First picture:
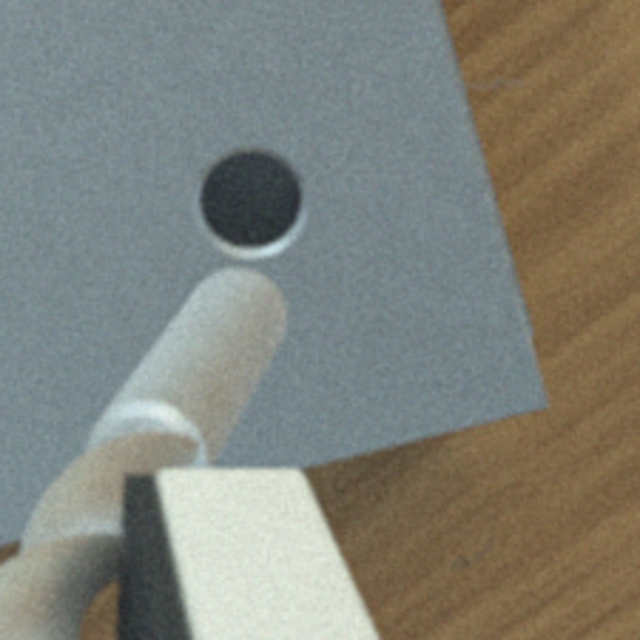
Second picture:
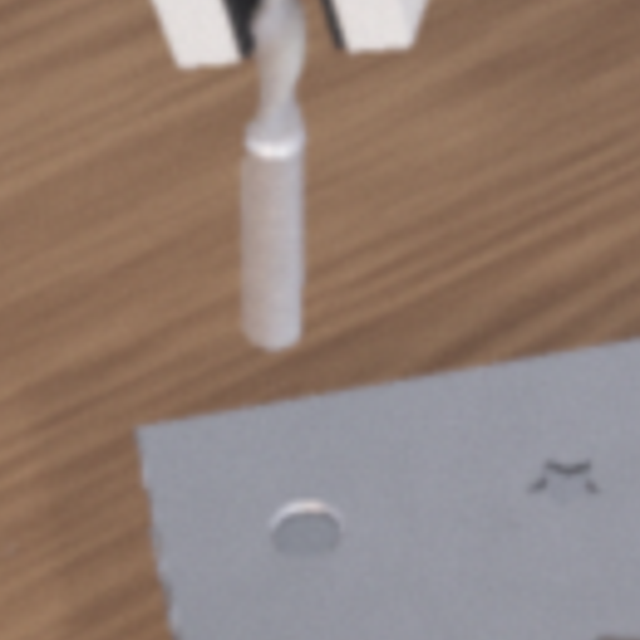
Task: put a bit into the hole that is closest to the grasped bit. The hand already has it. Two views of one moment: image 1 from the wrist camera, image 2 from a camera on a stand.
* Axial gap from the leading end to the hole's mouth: 38.8 mm
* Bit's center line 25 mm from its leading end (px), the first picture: [178, 409]
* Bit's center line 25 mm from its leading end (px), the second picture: [274, 196]
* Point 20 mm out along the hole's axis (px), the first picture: [241, 270]

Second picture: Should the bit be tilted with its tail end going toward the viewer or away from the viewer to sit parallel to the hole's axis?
Away

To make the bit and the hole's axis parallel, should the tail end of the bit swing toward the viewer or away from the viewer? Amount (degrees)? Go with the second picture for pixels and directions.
6° away
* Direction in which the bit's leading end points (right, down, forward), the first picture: [0.29, -0.28, 0.92]
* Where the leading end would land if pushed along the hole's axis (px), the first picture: [257, 174]

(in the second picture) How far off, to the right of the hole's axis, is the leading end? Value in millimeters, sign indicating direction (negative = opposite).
-1.1

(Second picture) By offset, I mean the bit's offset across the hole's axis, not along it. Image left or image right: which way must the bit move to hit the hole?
Image right

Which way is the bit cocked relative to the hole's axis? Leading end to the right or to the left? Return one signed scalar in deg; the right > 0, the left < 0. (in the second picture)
-5

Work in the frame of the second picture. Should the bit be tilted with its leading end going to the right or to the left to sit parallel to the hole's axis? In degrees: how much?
5° right
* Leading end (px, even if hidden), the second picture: [272, 331]
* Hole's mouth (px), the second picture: [306, 529]
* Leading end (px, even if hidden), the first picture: [239, 314]
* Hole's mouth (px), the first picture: [250, 202]
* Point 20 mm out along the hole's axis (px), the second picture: [293, 422]

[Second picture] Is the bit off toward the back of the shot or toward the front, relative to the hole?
Toward the front

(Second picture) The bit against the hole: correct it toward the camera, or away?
away
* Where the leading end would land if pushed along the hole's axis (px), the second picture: [299, 542]
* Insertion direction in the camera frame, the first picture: [0.18, -0.35, 0.92]

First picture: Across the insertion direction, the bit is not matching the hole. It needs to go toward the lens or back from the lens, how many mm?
Back from the lens, 2.6 mm.
